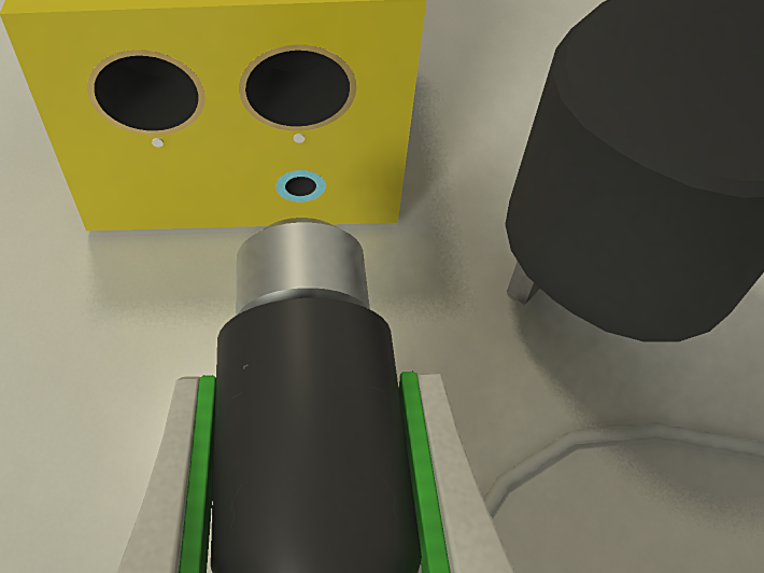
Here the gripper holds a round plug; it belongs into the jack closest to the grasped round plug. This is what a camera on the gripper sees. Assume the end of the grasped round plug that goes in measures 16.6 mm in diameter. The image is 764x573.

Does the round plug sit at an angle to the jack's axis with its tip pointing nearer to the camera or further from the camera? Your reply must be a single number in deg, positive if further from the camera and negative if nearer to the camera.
-2
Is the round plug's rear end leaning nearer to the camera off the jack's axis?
No
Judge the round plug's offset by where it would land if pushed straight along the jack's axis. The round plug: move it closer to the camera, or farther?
Farther
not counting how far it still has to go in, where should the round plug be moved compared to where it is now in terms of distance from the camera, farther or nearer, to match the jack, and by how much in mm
farther, 2.6 mm
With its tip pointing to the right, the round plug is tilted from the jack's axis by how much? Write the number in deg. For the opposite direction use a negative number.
-1
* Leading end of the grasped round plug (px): (299, 242)
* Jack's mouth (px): (297, 90)
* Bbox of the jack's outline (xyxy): [245, 50, 349, 126]
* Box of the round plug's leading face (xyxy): [255, 217, 342, 266]
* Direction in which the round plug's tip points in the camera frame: [-0.03, -0.76, 0.65]
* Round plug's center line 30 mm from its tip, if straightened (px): (304, 479)
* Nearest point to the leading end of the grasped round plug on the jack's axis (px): (302, 254)
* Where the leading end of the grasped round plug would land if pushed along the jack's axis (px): (295, 78)
